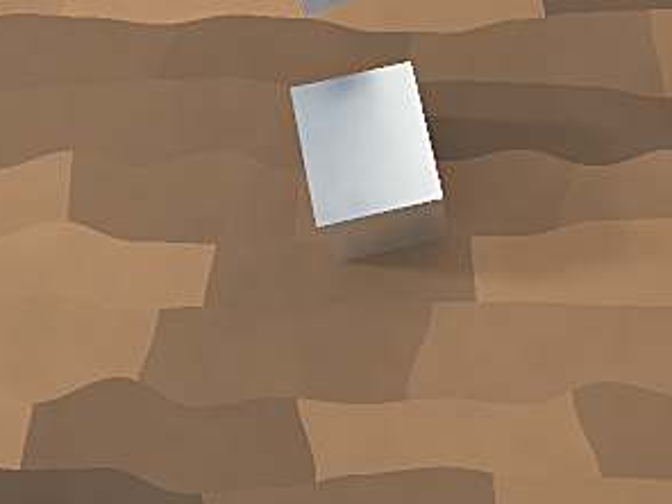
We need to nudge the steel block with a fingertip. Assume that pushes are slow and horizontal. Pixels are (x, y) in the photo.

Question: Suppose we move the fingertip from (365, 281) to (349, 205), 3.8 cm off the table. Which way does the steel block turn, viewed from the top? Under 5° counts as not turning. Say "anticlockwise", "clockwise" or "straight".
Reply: clockwise
